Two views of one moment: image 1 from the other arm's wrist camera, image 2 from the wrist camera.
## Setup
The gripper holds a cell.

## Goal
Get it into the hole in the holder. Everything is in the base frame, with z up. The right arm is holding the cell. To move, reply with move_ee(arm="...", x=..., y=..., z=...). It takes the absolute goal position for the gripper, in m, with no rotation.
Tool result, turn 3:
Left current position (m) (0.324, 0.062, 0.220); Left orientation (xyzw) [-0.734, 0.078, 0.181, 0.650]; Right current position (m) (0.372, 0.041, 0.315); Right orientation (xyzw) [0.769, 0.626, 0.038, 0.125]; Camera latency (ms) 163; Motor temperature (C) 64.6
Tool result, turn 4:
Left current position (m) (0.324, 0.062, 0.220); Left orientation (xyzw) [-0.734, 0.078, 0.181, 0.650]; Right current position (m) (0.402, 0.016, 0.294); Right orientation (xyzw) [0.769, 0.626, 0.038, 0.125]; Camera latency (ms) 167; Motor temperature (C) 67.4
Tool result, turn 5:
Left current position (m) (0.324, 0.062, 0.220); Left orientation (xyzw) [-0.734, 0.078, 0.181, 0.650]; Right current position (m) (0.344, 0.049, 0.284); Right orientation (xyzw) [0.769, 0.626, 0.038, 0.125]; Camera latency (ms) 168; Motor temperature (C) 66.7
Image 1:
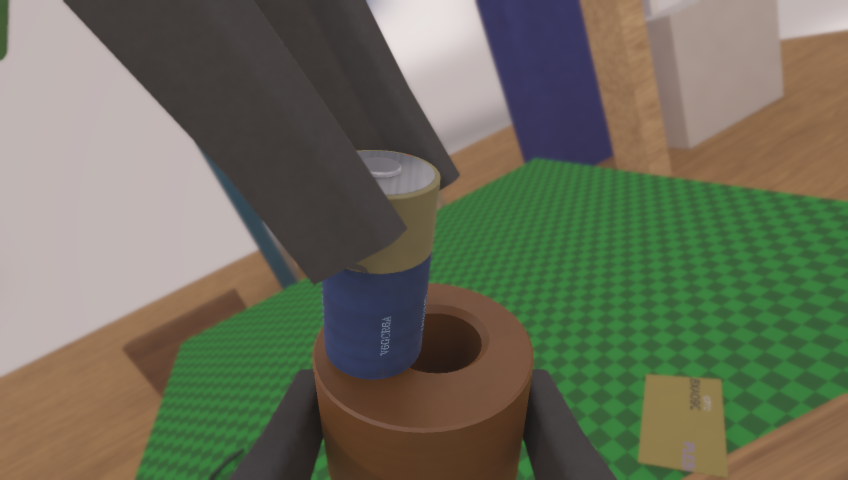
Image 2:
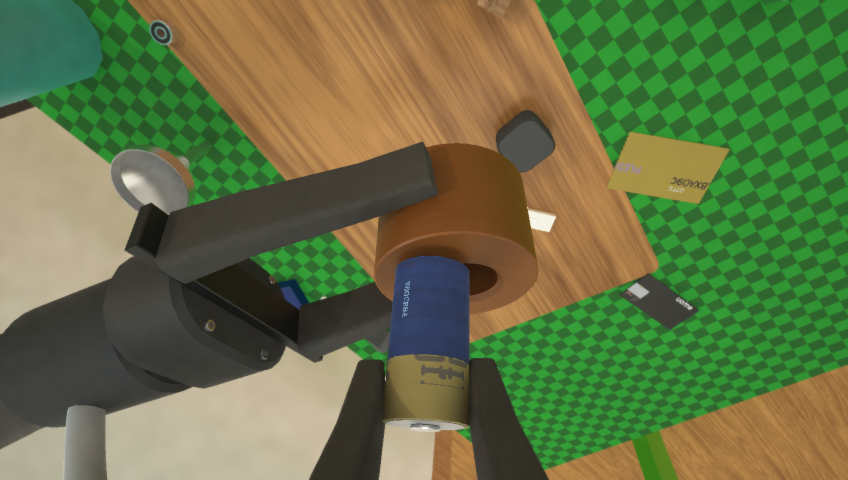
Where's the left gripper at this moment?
(0.324, 0.062, 0.220)
